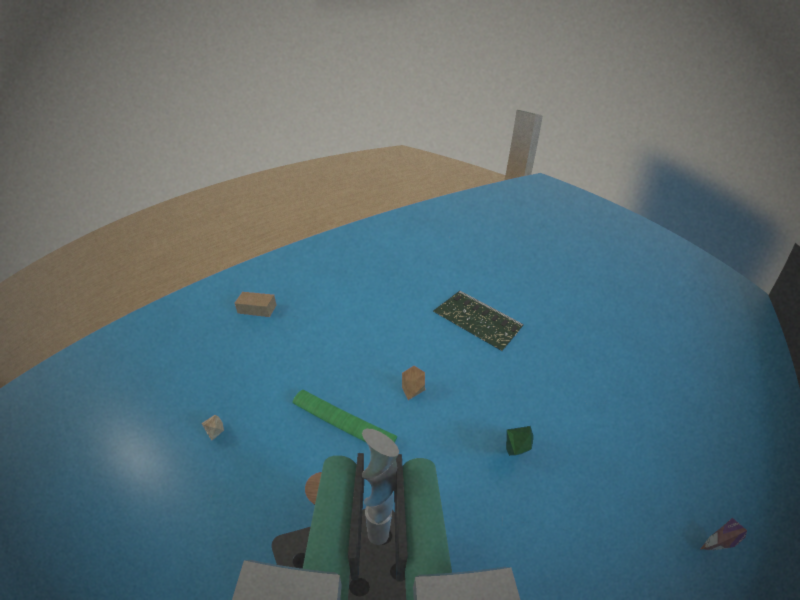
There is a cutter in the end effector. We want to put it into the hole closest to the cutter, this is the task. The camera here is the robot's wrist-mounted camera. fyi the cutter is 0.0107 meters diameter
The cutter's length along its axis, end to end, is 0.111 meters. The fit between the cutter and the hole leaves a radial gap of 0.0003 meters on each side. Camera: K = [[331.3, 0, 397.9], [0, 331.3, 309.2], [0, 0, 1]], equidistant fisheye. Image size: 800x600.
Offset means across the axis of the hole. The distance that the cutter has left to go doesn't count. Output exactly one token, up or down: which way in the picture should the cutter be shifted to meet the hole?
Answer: up
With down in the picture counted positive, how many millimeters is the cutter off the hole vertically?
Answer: 4 mm
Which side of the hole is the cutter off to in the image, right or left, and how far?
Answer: Left, 2 mm
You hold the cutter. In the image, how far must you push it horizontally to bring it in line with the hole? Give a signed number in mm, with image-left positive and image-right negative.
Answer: -2 mm
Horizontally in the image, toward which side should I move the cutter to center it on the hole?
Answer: The right.
